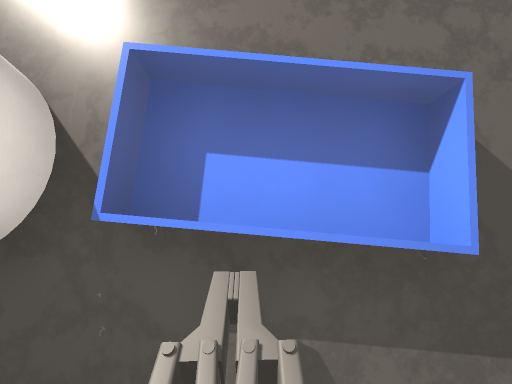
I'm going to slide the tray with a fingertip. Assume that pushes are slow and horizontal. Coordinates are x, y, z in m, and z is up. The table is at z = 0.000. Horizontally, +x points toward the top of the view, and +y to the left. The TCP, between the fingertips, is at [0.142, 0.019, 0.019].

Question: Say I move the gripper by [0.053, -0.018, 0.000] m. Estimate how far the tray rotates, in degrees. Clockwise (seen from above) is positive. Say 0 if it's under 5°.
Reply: 0

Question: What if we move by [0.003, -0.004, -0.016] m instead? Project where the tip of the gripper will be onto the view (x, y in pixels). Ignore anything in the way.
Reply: [244, 272]

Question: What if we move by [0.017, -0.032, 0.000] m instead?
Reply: [294, 252]

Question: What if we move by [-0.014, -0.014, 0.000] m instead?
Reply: [262, 312]
